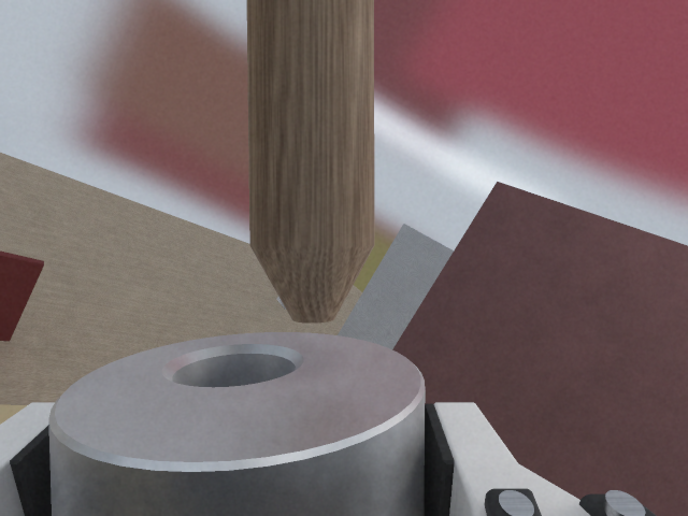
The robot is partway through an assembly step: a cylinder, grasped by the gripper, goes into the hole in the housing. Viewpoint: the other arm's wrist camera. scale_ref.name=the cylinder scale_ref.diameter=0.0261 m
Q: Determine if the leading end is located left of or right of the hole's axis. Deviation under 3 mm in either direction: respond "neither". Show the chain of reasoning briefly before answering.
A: Leading end at (313, 318), hole at (236, 361)
Gap along the axis ≈ 11.4 mm
Pushed straight in, it lands at (313, 371)
Its miss has a component of 77.4 px right
Scale that way ≈ 4.56 px/mm
Offset = 77.4 / 4.56 = 17.0 mm
So: Right
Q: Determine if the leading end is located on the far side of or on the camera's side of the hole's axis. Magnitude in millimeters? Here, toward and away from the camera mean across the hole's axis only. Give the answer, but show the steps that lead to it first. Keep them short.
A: Leading end at (313, 318), hole at (236, 361)
Gap along the axis ≈ 11.4 mm
Pushed straight in, it lands at (313, 371)
Its miss has a component of 14.6 px towards the camera
Scale that way ≈ 1.43 px/mm
Offset = 14.6 / 1.43 = 10.2 mm
So: Camera's side, 10.2 mm
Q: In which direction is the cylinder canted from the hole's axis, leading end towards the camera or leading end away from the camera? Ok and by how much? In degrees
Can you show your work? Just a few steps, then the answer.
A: If it were straight, the cylinder would be seen about 79° from end-on
It's seen about 79° from end-on
Its tail end leans 79 - 79 = 0°
So: 0°
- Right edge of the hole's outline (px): (295, 358)
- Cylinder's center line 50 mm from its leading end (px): (311, 80)
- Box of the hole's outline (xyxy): [172, 346, 295, 383]
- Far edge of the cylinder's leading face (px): (311, 315)
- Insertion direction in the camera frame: [0.00, 1.00, 0.04]
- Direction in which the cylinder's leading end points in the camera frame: [0.01, 1.00, 0.03]
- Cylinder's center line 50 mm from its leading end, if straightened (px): (312, 80)
